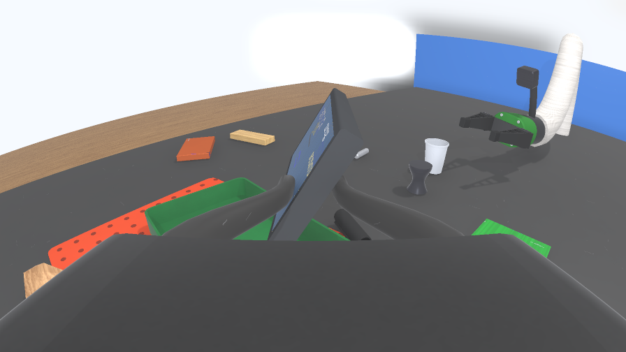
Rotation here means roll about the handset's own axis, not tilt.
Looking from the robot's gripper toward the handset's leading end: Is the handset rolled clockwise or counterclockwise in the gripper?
Clockwise
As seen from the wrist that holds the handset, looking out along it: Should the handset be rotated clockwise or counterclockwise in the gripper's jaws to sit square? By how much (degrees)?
Counterclockwise, 30.6 deg
